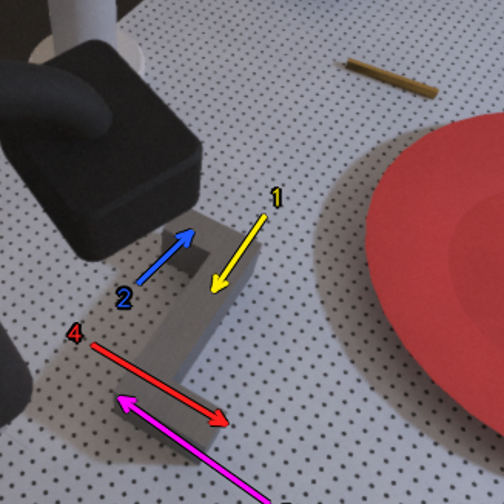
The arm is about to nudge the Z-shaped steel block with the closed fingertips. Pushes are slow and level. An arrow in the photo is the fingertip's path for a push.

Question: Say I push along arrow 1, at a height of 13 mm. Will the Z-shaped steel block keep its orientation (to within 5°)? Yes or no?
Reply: Yes
